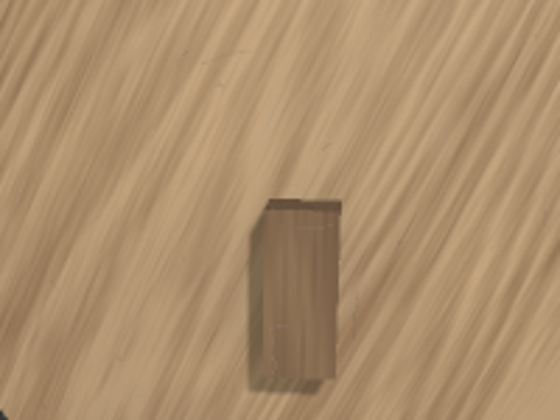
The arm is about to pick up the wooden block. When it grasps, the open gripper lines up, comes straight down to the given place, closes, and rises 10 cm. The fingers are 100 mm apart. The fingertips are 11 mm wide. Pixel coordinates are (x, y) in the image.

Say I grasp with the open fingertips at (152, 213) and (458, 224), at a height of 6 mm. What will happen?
It's held firmly, and lifts cleanly.
